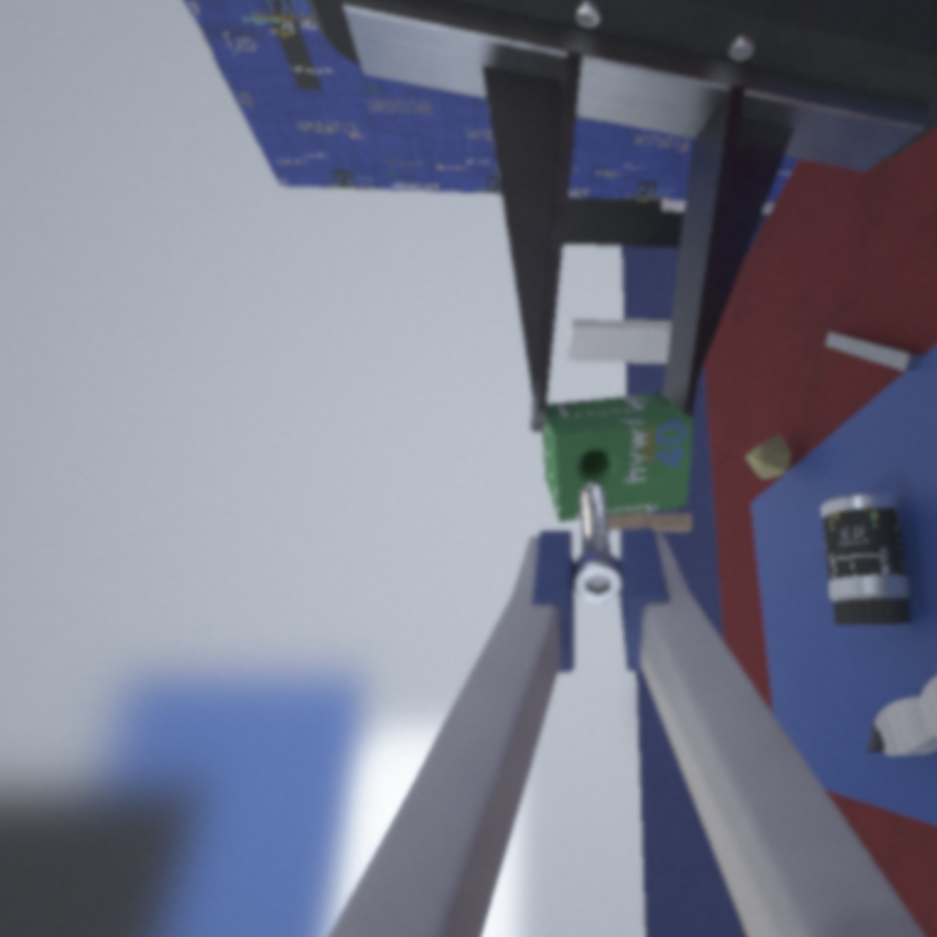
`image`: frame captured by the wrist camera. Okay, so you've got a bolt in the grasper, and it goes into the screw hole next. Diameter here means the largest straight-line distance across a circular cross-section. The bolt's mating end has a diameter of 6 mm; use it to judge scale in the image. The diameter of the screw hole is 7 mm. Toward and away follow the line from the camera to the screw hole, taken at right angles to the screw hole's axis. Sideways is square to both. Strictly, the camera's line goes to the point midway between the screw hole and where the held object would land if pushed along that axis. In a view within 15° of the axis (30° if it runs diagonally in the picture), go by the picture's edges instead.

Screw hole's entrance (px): (596, 466)
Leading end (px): (592, 494)
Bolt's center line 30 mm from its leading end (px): (597, 568)
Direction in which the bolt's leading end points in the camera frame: [0.03, -0.54, 0.84]
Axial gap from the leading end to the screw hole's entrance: 1 mm
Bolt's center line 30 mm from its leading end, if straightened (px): (627, 562)
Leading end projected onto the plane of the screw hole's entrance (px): (591, 492)

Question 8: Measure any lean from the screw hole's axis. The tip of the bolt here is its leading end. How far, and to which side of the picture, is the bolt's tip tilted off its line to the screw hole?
11° to the right

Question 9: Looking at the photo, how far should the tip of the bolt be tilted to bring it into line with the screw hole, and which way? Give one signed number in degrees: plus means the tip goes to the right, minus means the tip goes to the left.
-11°

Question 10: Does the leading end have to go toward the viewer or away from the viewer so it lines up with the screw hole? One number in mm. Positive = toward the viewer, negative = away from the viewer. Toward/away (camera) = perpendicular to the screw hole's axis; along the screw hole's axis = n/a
5

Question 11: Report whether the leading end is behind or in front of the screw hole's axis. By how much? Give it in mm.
Behind, 5 mm

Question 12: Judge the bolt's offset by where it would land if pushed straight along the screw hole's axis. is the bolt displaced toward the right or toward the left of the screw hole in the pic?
toward the left
